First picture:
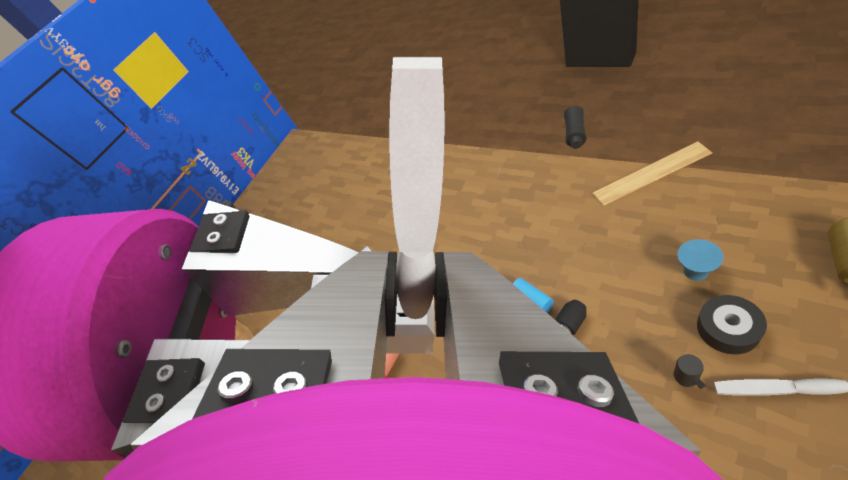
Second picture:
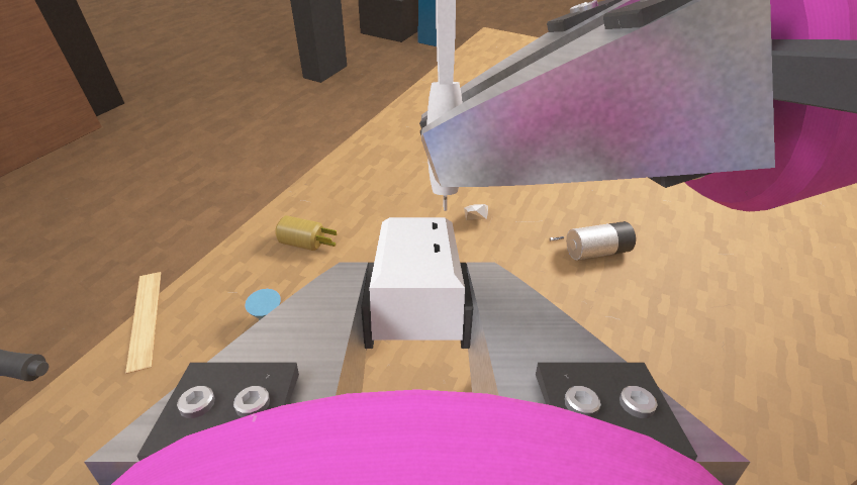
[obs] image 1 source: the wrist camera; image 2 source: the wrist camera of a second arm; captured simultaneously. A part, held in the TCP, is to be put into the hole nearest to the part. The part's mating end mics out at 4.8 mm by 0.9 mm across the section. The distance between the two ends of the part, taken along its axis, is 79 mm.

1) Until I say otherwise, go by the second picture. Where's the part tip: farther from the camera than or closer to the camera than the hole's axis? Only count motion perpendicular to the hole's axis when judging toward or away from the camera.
Farther
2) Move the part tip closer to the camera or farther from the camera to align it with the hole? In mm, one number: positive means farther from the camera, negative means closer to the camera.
-3.0
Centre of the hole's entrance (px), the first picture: (406, 314)
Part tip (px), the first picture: (415, 317)
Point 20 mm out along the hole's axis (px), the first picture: (405, 279)
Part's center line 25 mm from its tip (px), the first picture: (415, 267)
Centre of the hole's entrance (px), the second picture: (434, 225)
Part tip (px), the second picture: (445, 208)
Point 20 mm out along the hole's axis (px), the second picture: (436, 154)
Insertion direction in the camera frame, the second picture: [0.00, 0.91, 0.41]
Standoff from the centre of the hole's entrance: 4.1 mm
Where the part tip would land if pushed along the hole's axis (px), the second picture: (444, 222)
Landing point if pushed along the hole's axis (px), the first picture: (415, 323)
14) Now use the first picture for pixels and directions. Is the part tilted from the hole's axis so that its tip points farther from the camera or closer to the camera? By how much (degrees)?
1° closer
